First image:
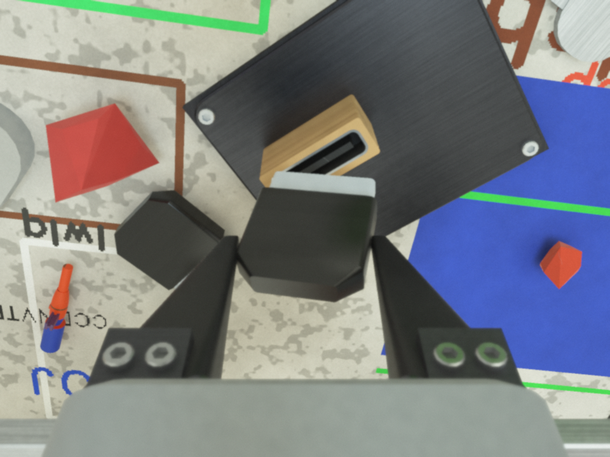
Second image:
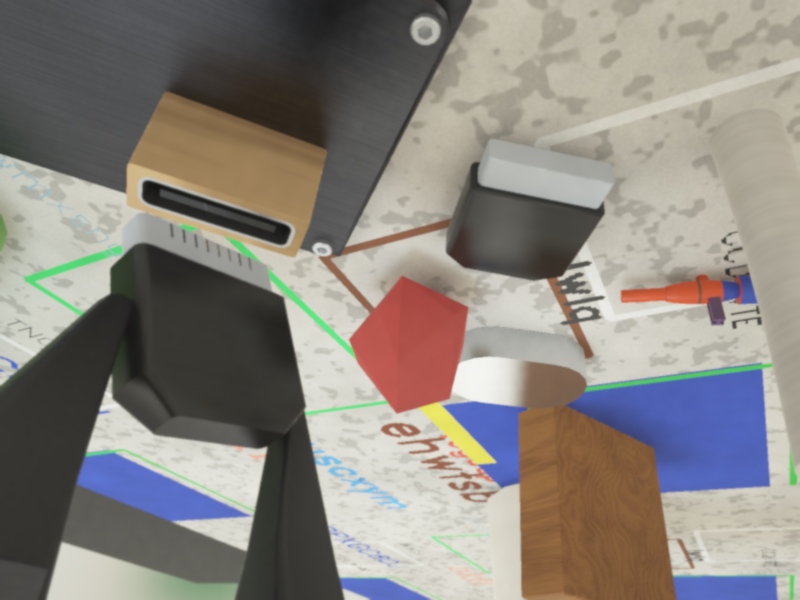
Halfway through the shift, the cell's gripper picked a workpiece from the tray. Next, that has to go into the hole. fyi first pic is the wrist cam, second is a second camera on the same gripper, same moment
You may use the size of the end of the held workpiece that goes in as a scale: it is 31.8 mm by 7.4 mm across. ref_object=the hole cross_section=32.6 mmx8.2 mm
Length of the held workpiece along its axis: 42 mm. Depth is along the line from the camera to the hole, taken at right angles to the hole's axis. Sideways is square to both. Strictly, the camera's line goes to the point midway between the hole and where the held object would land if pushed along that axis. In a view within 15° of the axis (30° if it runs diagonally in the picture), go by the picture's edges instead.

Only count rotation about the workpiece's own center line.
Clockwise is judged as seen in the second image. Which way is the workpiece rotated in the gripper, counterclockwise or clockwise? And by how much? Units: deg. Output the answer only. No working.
Counterclockwise, 5.3 deg

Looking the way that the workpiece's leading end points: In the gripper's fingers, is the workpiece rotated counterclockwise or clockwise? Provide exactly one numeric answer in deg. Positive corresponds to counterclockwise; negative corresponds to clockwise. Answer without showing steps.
5.3

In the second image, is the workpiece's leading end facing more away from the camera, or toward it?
Away

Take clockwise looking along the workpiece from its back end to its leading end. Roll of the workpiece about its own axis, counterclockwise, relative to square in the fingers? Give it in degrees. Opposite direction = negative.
5.3
